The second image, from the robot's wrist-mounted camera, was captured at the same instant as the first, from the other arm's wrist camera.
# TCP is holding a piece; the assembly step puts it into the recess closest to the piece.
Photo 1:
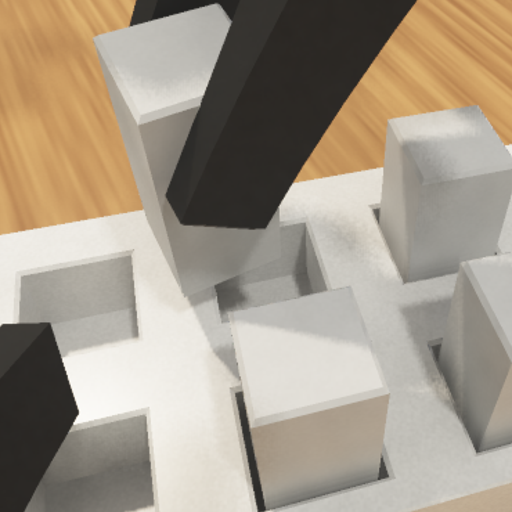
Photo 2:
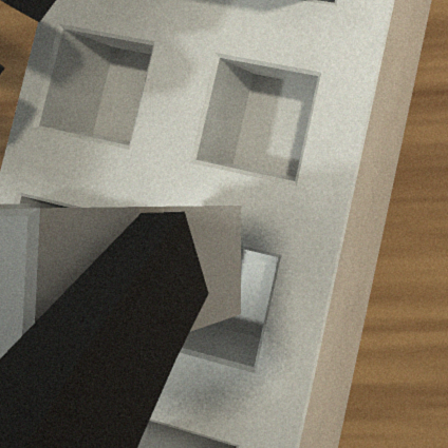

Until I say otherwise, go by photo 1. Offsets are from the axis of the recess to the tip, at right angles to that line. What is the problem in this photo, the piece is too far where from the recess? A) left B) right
A

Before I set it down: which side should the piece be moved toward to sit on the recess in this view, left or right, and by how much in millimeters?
Right, 10 millimeters

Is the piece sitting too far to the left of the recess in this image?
Yes

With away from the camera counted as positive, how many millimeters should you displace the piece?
1 mm

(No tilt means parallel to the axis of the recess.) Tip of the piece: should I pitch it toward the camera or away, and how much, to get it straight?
Toward, 6°

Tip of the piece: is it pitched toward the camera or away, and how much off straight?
Away, 6°

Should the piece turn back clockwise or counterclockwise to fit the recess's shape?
clockwise

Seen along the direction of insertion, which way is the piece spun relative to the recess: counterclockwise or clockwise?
It's spun counterclockwise.

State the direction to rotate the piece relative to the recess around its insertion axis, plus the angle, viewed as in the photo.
clockwise, 14°
